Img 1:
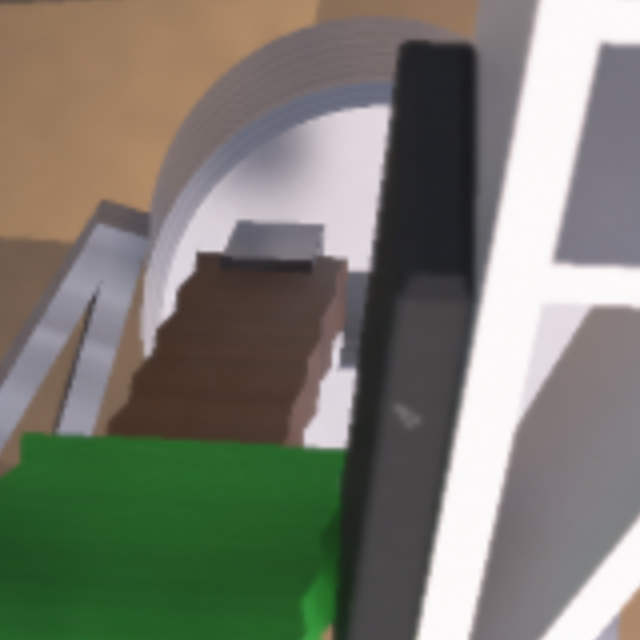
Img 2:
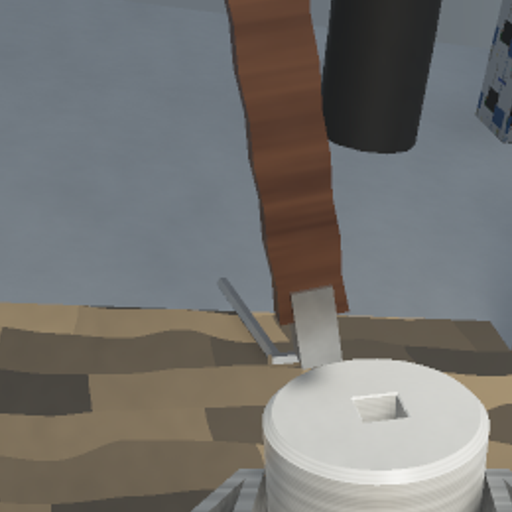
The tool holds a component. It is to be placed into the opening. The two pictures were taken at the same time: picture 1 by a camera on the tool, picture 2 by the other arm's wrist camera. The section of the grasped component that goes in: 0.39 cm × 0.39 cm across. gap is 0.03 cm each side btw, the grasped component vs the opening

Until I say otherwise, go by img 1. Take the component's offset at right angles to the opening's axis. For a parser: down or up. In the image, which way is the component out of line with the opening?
up
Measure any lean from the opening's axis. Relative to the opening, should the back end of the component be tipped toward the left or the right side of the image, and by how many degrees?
Toward the right side, 6 degrees
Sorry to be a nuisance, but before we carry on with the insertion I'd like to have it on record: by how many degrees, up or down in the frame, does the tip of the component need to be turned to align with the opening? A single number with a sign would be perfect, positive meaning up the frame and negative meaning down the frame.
+2°
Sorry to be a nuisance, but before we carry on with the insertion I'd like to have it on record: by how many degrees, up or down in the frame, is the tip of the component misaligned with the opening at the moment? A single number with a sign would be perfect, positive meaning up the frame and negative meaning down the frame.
-2°
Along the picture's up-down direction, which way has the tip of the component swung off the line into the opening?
Downward
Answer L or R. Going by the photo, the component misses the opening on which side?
L
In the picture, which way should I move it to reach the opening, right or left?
right
